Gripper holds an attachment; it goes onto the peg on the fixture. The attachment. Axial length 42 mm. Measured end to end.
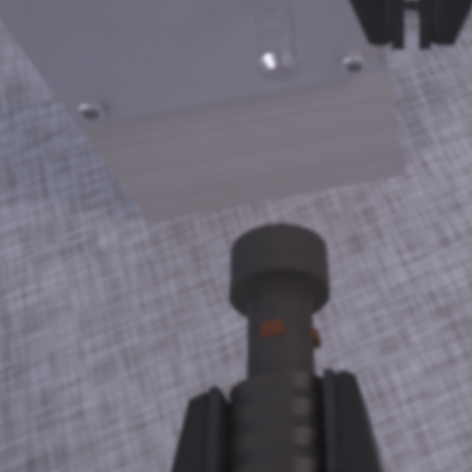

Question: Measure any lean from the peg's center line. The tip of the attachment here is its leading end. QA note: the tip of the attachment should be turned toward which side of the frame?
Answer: Left

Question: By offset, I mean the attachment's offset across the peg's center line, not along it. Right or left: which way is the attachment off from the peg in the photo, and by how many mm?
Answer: Left, 3 mm

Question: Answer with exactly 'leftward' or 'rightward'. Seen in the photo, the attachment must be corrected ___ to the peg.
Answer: rightward

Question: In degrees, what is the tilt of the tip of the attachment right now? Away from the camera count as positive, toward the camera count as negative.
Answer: +7°

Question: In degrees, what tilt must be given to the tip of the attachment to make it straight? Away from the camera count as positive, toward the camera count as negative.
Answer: -7°

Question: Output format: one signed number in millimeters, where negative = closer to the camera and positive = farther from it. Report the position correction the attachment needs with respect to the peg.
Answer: -7

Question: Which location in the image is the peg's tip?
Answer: (279,74)

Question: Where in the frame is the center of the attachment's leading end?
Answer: (279,251)

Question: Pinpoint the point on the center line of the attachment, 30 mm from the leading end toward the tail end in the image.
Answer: (282,432)

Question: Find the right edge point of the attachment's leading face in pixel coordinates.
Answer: (327,248)

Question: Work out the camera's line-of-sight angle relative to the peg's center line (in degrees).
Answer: 49 deg

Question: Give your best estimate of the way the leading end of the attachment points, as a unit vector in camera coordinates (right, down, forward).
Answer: [-0.12, -0.75, 0.65]

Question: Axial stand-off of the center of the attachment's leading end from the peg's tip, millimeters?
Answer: 31 mm

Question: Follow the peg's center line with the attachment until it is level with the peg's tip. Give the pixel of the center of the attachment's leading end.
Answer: (267,102)
